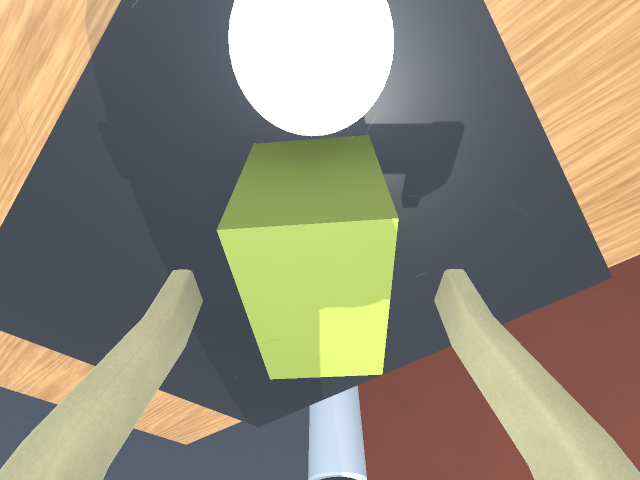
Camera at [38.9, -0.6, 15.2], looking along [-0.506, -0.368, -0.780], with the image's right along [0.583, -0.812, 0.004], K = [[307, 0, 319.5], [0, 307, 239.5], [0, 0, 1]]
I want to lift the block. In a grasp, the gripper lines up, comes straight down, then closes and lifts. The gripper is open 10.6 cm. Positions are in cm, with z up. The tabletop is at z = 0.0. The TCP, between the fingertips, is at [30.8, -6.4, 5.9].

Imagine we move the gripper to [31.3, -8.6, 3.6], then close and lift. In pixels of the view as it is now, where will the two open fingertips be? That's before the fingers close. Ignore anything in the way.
[255, 264] and [460, 264]

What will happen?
It's held firmly, and lifts cleanly.

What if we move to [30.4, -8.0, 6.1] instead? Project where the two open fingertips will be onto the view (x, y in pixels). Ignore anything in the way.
[226, 307] and [456, 306]

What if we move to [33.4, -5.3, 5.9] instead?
[195, 236] and [472, 236]
